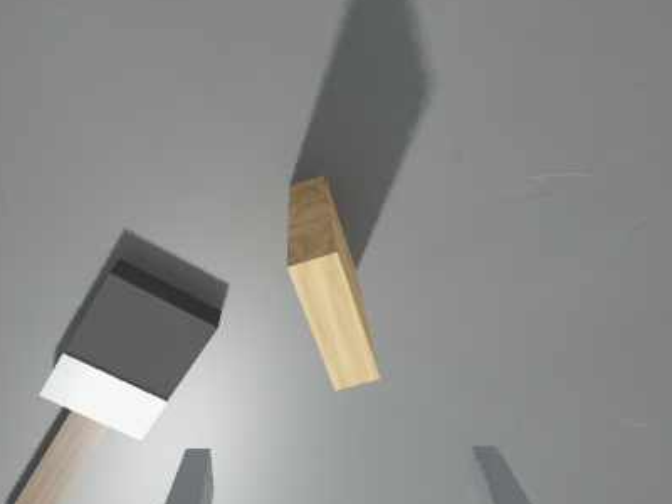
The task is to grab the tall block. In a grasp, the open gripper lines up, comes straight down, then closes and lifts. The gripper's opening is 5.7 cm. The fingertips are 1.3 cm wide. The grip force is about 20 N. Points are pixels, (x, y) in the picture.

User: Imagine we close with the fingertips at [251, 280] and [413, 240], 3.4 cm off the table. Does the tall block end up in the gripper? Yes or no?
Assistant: Yes
